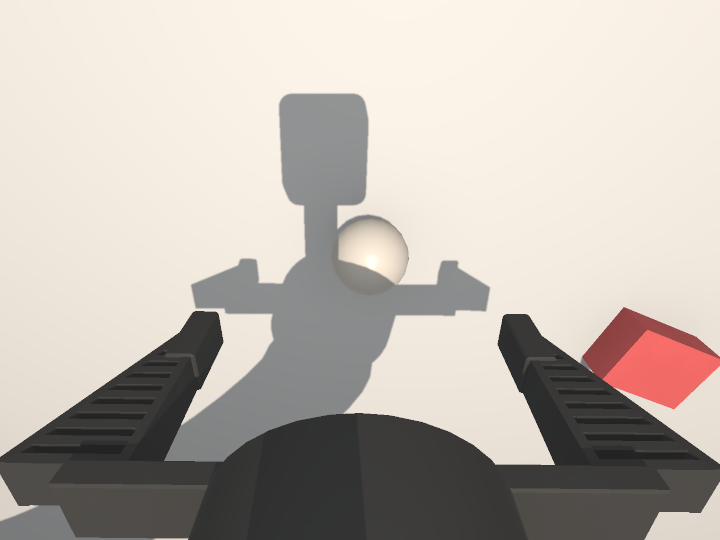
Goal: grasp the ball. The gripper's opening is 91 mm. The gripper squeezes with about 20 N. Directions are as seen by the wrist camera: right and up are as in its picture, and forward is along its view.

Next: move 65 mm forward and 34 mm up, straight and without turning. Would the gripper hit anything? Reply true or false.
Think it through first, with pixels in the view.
Path of the gripper's tip: [360, 328] to [361, 240]
Height above the table: 84 mm to 11 mm
Nothing is in the way.
Answer: false
